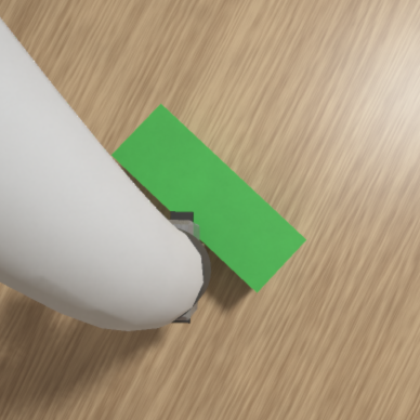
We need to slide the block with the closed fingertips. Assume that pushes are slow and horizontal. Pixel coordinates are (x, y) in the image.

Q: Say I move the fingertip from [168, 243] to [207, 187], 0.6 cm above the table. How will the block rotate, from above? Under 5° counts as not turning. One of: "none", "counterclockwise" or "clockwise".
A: clockwise
